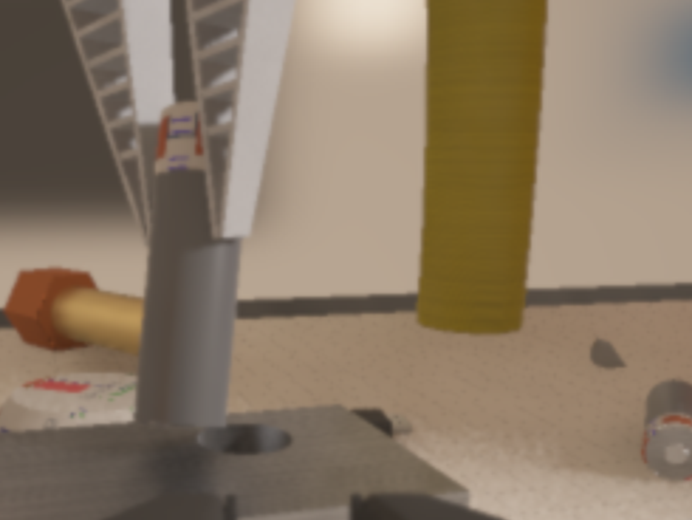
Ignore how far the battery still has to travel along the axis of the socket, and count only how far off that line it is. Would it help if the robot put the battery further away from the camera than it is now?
Yes
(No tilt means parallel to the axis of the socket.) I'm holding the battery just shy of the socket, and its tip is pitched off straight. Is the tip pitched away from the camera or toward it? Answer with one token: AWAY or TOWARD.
TOWARD
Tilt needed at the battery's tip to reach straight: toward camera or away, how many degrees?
Away, 16°
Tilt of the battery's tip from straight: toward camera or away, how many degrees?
Toward, 16°
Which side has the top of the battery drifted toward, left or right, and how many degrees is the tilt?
Right, 5°
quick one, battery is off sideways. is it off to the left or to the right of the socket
to the left
